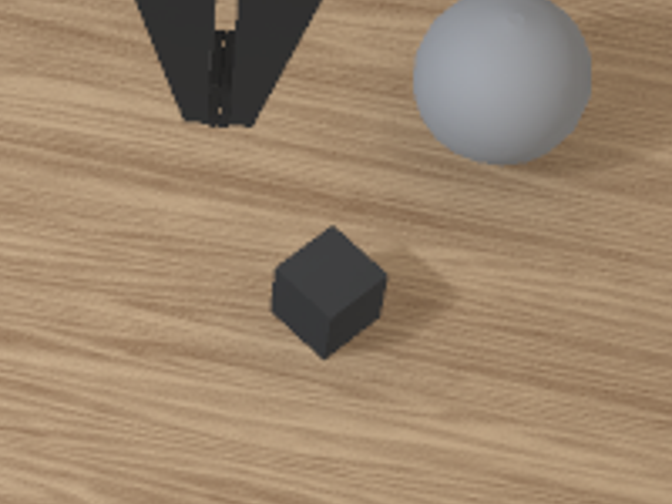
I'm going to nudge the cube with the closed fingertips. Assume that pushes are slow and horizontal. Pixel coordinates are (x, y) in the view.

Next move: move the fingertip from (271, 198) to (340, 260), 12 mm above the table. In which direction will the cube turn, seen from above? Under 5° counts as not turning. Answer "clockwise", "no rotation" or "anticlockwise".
clockwise
